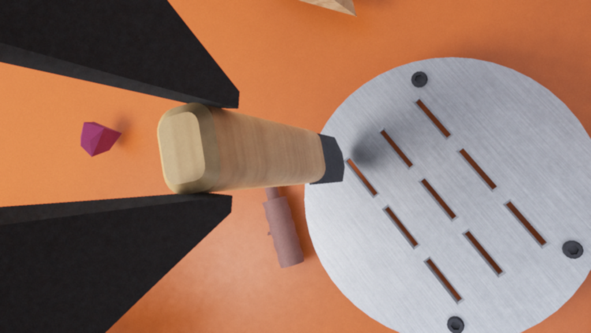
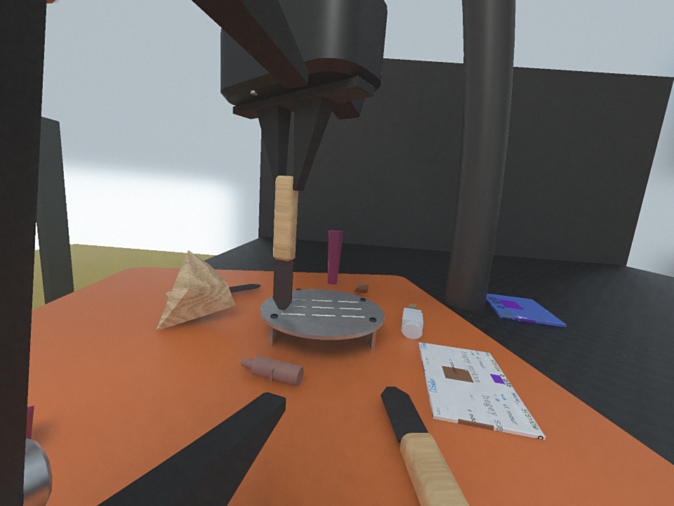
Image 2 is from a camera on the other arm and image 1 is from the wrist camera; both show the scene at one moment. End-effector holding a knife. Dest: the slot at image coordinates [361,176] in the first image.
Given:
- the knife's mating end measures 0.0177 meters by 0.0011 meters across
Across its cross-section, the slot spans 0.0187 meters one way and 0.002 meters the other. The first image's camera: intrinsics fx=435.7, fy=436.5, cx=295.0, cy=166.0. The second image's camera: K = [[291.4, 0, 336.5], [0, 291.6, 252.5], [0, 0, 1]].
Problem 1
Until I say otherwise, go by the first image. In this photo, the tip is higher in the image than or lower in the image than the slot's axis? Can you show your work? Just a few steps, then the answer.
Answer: Tip at (343, 159), slot at (361, 176)
Gap along the axis ≈ 4.0 mm
Pushed straight in, it lands at (345, 160)
Its miss has a component of 16.7 px up in the image
Scale that way ≈ 2.41 px/mm
Offset = 16.7 / 2.41 = 6.9 mm
Final answer: higher

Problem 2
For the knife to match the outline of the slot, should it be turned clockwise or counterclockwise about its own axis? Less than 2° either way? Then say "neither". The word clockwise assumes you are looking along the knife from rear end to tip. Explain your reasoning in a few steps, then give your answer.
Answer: Across its tip, its midline runs from (341, 153) to (344, 166)
Matched to the slot, that would run from (338, 154) to (347, 165)
So it's rolled about 28° clockwise
Final answer: counterclockwise

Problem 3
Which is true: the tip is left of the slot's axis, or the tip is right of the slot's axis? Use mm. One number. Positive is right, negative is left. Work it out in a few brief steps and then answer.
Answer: Tip at (343, 159), slot at (361, 176)
Gap along the axis ≈ 4.0 mm
Pushed straight in, it lands at (345, 160)
Its miss has a component of 15.6 px left
Scale that way ≈ 2.35 px/mm
Offset = 15.6 / 2.35 = 6.6 mm
Final answer: -6.6

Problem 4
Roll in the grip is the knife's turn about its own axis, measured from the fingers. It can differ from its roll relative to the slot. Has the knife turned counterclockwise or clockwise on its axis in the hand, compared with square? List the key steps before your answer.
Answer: Across its tip, its midline runs from (341, 153) to (344, 166)
Square in the fingers, that would run from (343, 152) to (342, 166)
So it's rolled about 15° counterclockwise
Final answer: counterclockwise

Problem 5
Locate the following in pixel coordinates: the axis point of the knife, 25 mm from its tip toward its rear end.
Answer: (323, 158)

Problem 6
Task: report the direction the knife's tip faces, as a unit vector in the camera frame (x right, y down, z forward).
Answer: [0.38, 0.01, 0.93]

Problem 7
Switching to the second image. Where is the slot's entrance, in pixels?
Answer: (293, 314)

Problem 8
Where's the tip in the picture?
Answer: (281, 309)

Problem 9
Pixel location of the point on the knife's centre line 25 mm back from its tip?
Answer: (283, 280)

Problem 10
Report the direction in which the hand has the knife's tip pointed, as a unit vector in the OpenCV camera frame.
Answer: [-0.07, 0.98, 0.18]

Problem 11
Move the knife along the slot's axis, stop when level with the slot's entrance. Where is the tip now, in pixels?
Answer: (281, 314)

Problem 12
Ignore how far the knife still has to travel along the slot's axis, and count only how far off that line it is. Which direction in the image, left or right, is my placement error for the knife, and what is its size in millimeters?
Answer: Left, 9.6 mm

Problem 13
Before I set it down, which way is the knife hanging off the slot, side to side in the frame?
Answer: Left
